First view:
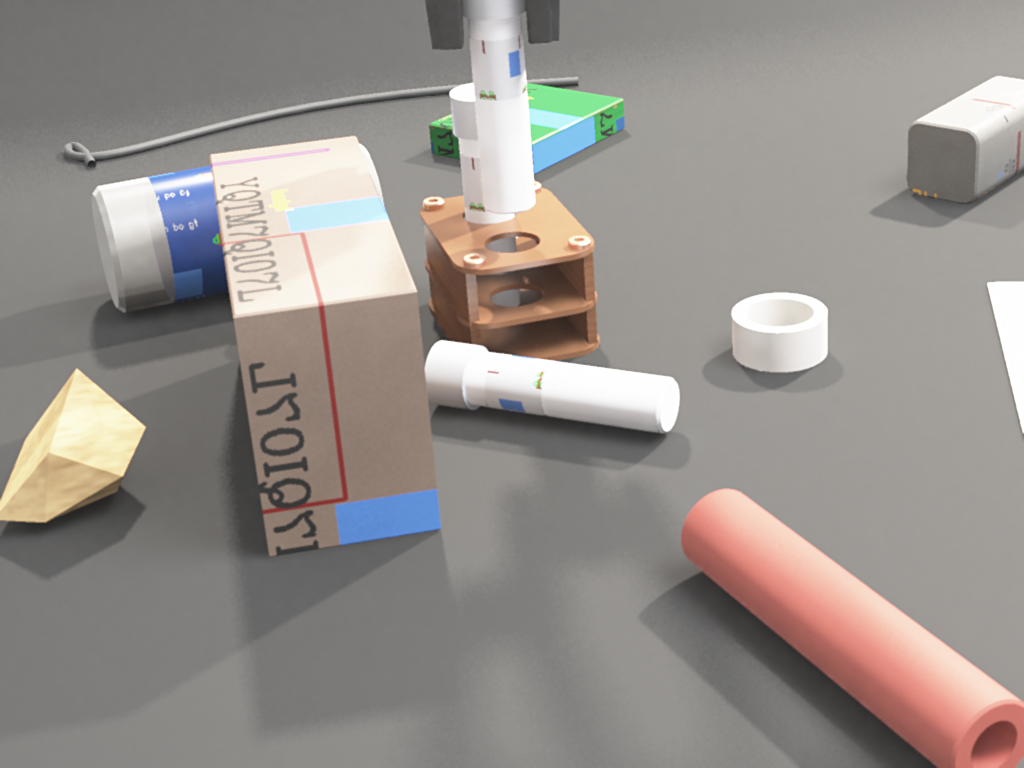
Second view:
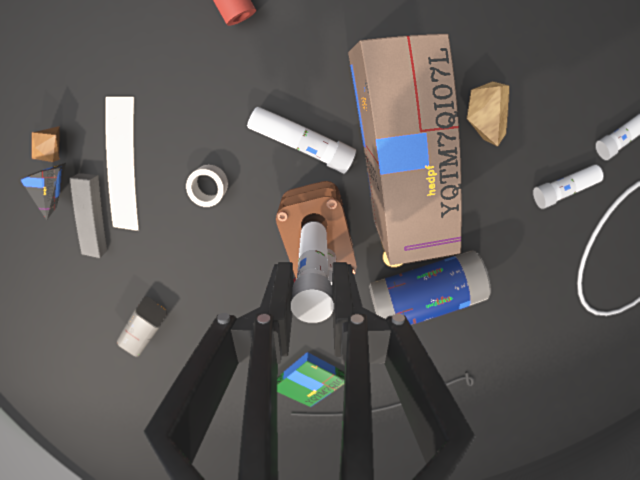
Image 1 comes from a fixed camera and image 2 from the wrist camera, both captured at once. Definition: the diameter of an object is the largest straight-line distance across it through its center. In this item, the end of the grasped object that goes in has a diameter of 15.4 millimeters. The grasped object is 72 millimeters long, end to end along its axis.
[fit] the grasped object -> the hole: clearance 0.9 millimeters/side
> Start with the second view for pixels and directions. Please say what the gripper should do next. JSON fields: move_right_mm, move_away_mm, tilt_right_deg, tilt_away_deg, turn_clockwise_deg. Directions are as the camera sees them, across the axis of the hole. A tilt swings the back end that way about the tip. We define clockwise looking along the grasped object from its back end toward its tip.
{"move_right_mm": 0.0, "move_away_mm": 0.5, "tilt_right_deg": 0, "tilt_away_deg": 0, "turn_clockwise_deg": 0}
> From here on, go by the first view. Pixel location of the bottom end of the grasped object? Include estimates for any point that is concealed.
(509, 206)
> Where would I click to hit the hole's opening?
(512, 242)
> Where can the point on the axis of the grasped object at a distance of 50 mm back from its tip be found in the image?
(496, 43)
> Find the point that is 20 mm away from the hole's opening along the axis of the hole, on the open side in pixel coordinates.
(507, 180)
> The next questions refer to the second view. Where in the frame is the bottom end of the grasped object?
(313, 232)
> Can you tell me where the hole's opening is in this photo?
(314, 225)
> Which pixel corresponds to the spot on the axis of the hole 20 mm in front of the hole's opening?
(313, 239)
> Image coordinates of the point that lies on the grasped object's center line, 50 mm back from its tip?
(312, 278)
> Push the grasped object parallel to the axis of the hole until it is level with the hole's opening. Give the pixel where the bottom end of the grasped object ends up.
(314, 224)
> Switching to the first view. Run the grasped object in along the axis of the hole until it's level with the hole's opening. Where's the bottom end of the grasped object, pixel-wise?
(512, 242)
